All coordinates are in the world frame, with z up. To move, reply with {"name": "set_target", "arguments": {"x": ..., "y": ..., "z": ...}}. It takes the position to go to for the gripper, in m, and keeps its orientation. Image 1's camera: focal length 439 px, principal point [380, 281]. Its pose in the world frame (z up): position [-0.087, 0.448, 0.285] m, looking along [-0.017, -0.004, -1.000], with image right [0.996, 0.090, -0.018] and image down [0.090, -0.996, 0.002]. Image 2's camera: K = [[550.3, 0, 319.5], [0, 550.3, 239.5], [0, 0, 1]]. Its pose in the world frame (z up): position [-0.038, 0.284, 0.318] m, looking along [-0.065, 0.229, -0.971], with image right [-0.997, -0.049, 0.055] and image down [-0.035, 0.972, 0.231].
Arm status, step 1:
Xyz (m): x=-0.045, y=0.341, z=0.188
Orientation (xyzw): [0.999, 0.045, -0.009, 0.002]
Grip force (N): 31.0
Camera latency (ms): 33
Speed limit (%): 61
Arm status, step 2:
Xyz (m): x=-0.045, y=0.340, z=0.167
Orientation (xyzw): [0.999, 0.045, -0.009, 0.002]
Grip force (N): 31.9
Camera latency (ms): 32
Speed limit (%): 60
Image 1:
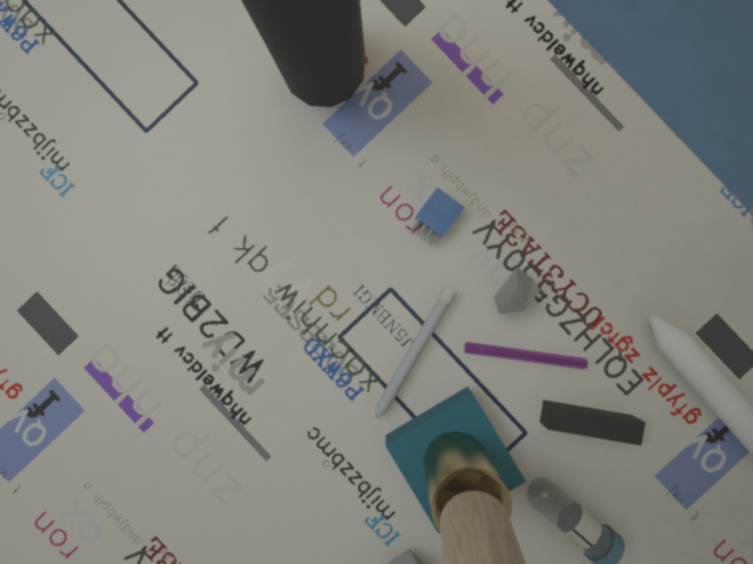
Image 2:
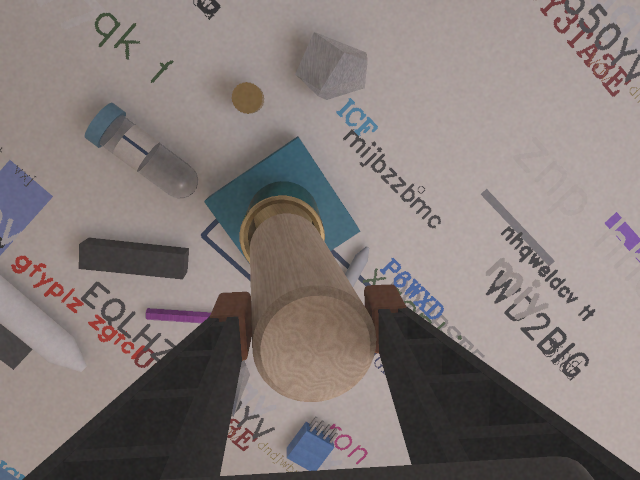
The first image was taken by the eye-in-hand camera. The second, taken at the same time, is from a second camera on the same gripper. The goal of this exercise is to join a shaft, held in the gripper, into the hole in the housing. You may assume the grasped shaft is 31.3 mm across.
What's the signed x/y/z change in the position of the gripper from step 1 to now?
x=0.000, y=-0.001, z=-0.021
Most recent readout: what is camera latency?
32 ms
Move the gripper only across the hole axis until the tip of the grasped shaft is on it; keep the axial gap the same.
{"name": "set_target", "arguments": {"x": -0.043, "y": 0.339, "z": 0.167}}
